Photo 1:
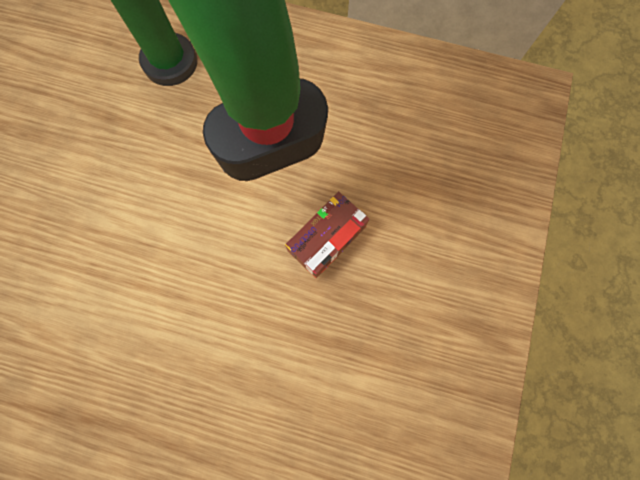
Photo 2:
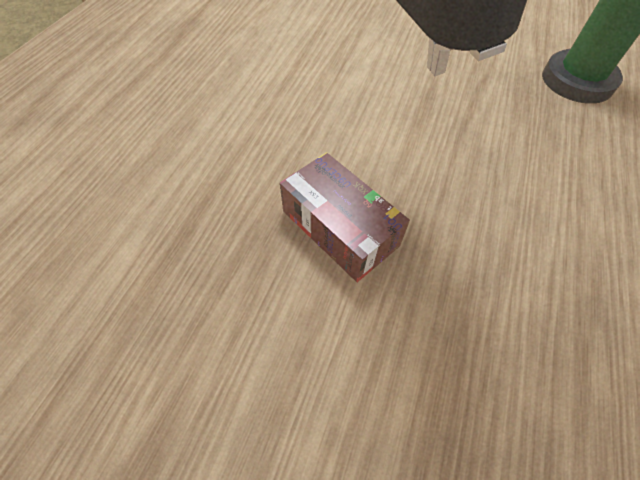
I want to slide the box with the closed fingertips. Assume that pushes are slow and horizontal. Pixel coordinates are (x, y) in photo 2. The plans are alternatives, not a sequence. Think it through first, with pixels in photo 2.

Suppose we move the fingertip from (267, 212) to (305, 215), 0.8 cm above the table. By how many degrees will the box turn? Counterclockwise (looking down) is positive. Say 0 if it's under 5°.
Center of mass: (341, 215)
Looking along the push, its line passes 0.7 cm left of the center of mass.
Pushing on the left turns it clockwise.
Answer: -13

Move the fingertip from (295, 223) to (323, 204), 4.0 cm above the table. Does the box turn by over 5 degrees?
Center of mass: (341, 215)
Looking along the push, its line passes 1.0 cm left of the center of mass.
Pushing on the left turns it clockwise.
Answer: Yes

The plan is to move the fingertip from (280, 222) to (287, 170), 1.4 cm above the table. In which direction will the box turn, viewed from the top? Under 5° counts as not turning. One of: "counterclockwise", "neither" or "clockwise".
Center of mass: (341, 215)
Looking along the push, its line passes 5.6 cm left of the center of mass.
Pushing on the left turns it clockwise.
Answer: clockwise

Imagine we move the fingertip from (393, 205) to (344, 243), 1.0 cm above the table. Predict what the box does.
Center of mass: (341, 215)
Looking along the push, its line passes 1.9 cm left of the center of mass.
Pushing on the left turns it clockwise.
Answer: It slides, and turns clockwise by about 30° (seen from above).
